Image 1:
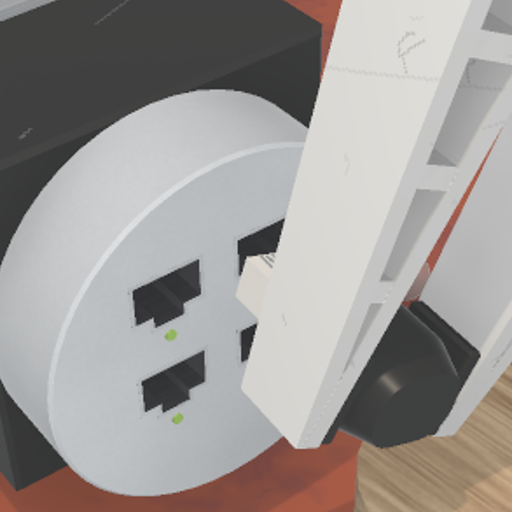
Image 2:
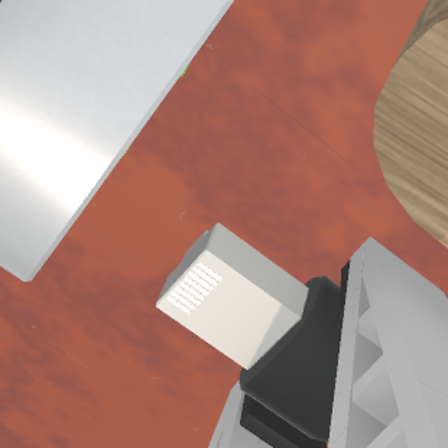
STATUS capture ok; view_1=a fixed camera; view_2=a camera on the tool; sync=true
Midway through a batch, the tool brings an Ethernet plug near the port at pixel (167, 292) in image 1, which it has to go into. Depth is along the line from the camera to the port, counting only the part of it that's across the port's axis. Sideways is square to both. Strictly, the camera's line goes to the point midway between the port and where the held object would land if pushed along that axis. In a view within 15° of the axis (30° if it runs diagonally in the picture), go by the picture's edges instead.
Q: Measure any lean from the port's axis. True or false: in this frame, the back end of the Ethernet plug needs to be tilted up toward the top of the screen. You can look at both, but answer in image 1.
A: True

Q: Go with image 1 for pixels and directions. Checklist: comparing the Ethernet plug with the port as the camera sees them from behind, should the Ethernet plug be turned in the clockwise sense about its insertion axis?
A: No

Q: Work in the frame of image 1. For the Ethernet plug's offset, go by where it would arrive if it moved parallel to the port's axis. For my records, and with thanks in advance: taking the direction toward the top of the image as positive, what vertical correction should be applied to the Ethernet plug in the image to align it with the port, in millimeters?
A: -12.7 mm
